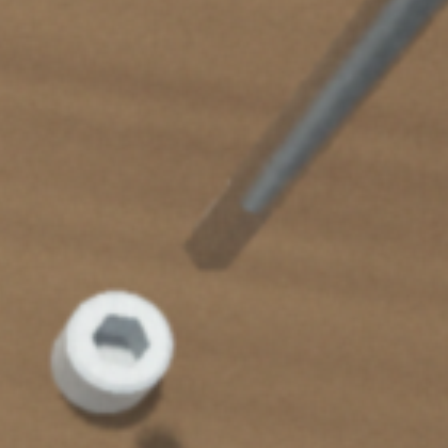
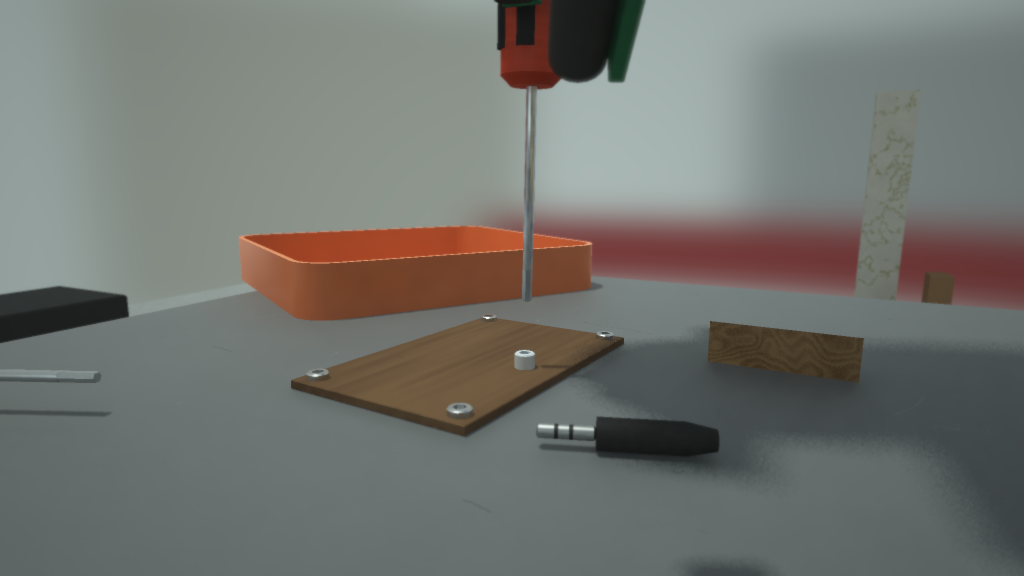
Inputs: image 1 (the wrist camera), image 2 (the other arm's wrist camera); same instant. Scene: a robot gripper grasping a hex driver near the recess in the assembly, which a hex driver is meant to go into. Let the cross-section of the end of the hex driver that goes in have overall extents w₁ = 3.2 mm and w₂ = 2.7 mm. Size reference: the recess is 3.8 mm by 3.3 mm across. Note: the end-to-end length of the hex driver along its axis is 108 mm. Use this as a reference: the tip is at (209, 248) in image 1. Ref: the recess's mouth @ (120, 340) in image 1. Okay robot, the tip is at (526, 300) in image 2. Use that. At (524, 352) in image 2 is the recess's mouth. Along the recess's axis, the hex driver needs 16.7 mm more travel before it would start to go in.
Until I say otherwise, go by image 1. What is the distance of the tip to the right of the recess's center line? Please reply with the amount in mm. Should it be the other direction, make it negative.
1.0

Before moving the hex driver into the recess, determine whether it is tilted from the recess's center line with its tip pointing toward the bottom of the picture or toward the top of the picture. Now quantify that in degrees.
Up, 1 deg

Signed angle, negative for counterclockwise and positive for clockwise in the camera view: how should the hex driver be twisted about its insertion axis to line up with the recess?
9°

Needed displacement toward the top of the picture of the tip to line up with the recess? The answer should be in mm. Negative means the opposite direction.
0.1
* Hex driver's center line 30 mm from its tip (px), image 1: (378, 35)
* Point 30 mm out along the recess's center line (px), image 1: (256, 160)
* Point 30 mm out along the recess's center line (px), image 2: (526, 259)
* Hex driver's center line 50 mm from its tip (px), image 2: (530, 137)
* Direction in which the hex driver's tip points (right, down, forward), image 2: [-0.02, 0.98, 0.18]
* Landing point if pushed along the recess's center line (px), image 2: (526, 351)
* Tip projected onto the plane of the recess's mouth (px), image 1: (137, 341)
